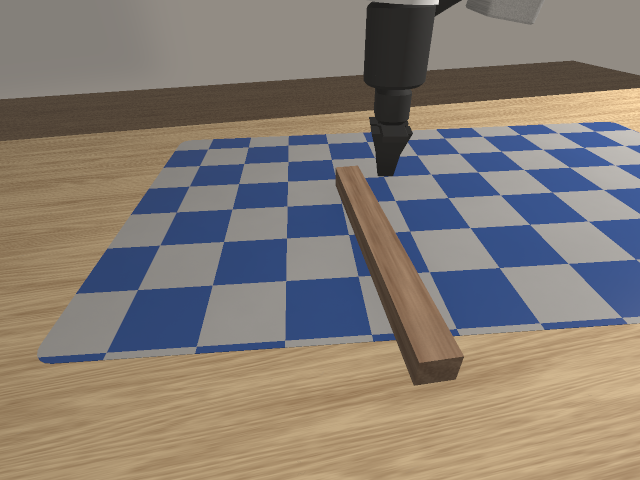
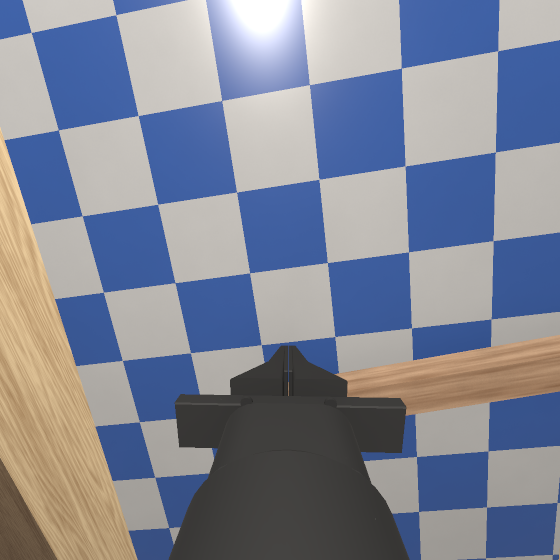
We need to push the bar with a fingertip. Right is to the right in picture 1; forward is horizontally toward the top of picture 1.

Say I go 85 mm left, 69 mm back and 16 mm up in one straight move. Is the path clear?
No
